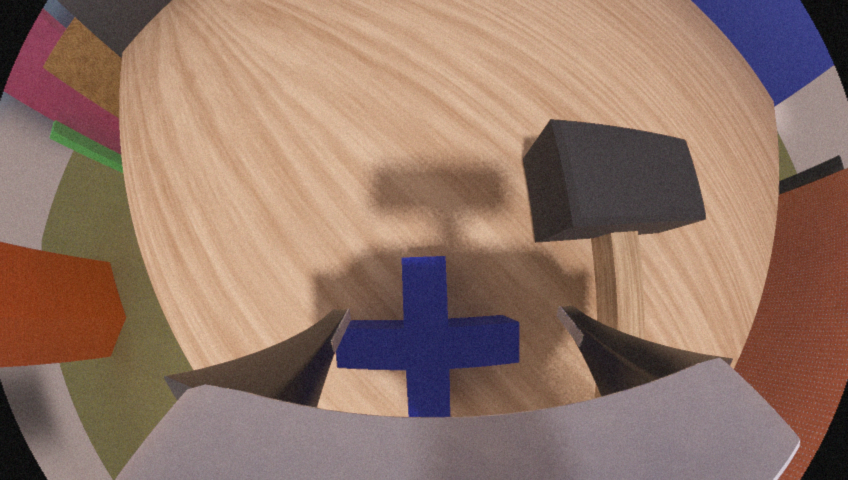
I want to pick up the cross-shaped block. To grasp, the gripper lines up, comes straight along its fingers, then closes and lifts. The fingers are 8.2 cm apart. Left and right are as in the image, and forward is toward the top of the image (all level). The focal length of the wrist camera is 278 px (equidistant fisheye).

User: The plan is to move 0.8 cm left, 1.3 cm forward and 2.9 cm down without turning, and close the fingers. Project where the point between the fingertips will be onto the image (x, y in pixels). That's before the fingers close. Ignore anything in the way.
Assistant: [435, 282]

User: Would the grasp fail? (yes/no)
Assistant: no

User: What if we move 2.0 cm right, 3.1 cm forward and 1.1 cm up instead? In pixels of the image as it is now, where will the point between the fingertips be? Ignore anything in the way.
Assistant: [515, 227]

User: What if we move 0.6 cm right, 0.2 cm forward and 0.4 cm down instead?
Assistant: [471, 309]

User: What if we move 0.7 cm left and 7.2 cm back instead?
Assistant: [436, 472]

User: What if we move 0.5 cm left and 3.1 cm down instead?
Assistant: [440, 308]

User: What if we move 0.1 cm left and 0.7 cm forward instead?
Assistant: [455, 298]

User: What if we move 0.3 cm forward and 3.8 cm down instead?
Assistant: [450, 301]

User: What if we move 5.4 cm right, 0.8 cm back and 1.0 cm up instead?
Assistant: [596, 329]
